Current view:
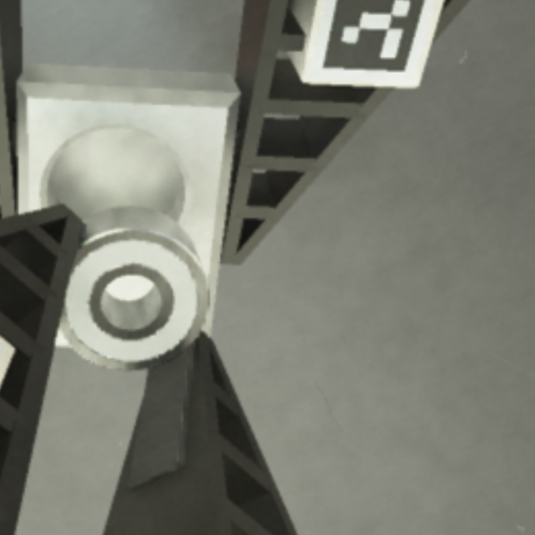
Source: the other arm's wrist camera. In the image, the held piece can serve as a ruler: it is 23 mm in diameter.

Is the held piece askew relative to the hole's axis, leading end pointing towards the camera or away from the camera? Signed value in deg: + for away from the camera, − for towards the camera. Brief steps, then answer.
If it were straight, the held piece would be seen about 29° from end-on
It's seen about 23° from end-on
Its tail end leans 29 - 23 = 6° towards the camera, so its leading end points away from the camera
=> 6

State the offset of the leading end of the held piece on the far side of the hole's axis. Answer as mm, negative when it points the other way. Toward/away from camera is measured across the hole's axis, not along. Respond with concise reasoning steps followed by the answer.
Leading end at [128, 275], hole at [115, 198]
Gap along the axis ≈ 12.2 mm
Pushed straight in, it lands at [129, 241]
Its miss has a component of 42.7 px away from the camera
Scale that way ≈ 5.32 px/mm
Offset = 42.7 / 5.32 = 8.0 mm
=> 8.0
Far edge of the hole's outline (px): [113, 260]
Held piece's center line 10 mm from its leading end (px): [131, 302]
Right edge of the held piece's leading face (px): [200, 277]
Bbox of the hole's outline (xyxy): [46, 130, 185, 260]
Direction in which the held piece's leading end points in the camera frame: [-0.03, -0.36, 0.93]
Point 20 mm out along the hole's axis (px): [111, 251]
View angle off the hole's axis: 22°
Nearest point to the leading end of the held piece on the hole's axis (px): [113, 228]
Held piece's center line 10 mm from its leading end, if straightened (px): [127, 308]
